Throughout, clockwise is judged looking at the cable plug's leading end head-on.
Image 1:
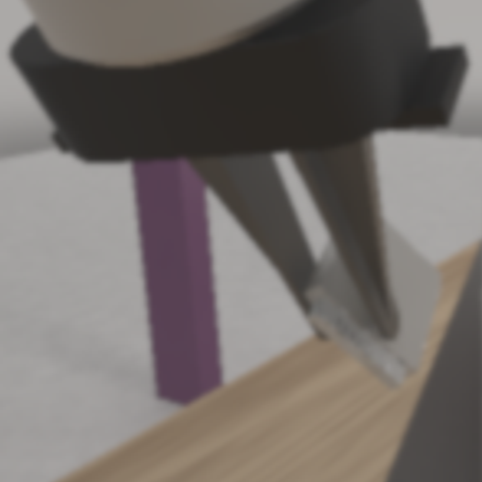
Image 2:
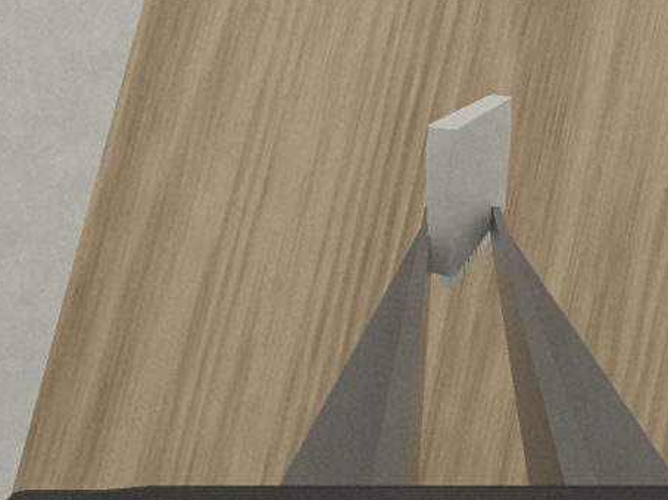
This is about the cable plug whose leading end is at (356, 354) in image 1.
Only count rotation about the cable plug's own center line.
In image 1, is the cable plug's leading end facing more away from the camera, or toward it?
Toward

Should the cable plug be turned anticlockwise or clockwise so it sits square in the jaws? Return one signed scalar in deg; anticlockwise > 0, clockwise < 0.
-26

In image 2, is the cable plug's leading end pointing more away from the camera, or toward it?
Away
